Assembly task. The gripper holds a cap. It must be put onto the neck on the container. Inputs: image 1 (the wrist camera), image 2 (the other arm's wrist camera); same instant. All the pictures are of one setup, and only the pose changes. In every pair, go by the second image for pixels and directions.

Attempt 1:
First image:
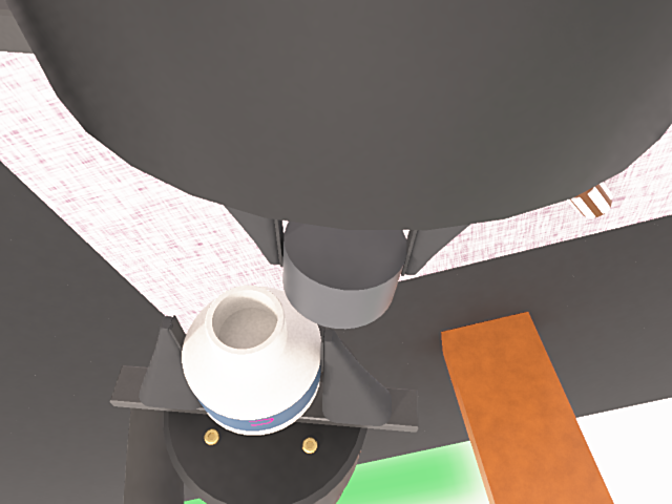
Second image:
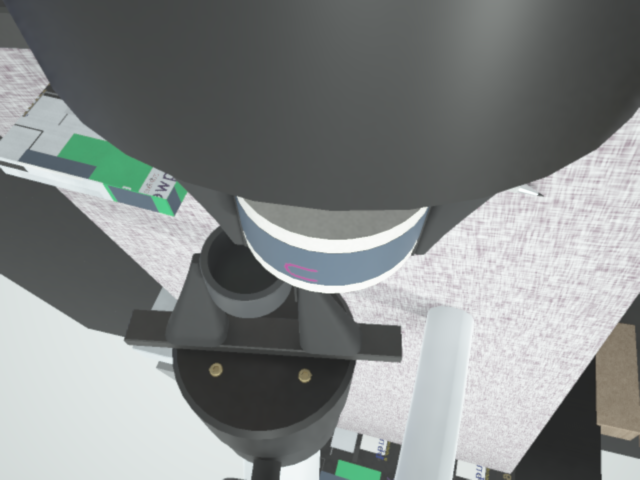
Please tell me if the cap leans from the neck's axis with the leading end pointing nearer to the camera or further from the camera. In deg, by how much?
nearer, 7°
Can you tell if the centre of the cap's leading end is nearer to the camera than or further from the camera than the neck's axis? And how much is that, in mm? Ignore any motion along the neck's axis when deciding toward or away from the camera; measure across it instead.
further, 9.4 mm

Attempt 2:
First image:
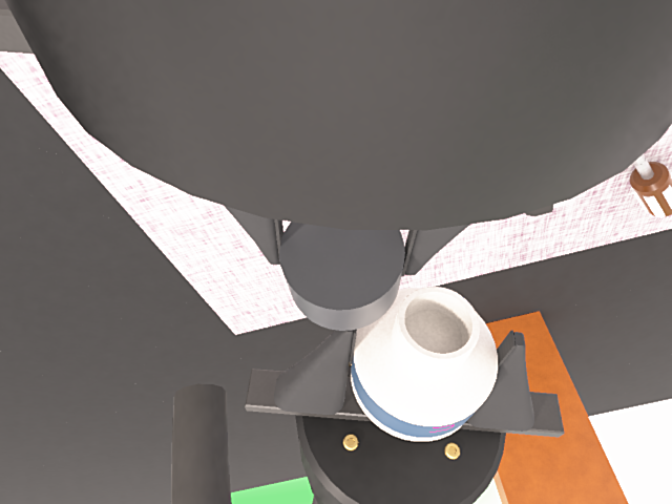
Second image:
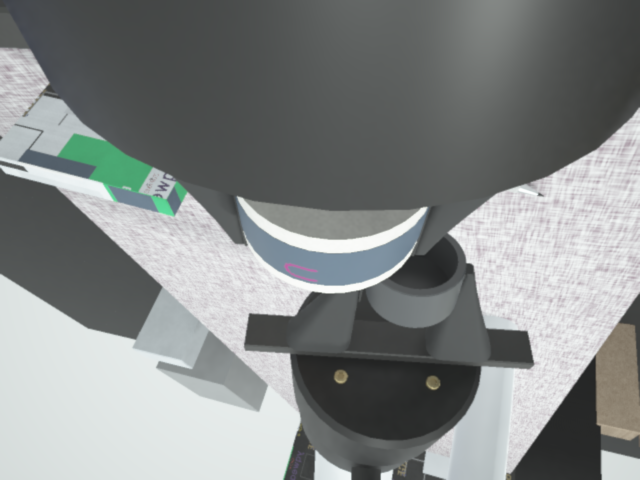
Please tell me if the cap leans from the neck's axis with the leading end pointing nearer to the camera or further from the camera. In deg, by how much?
further, 8°
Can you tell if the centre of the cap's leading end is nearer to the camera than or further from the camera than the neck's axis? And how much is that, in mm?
further, 10.0 mm

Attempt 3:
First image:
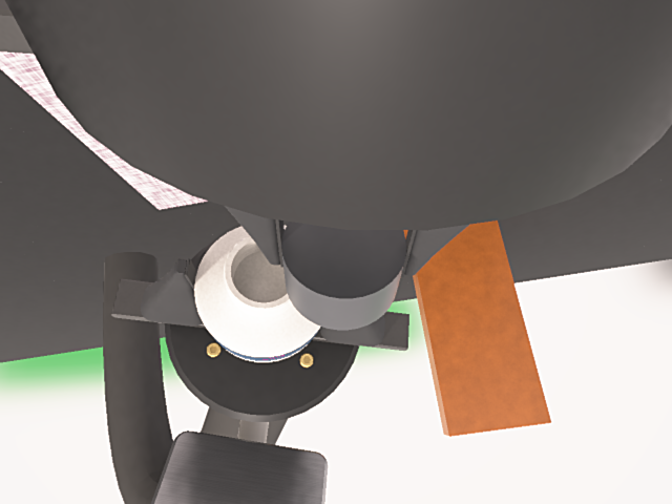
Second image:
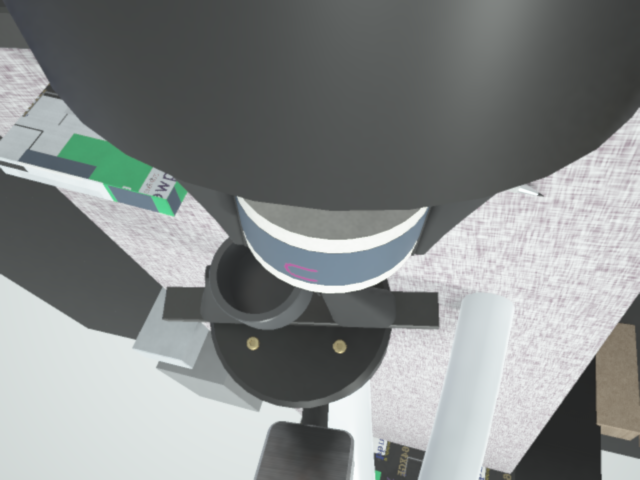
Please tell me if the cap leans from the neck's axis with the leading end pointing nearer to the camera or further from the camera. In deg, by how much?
nearer, 15°
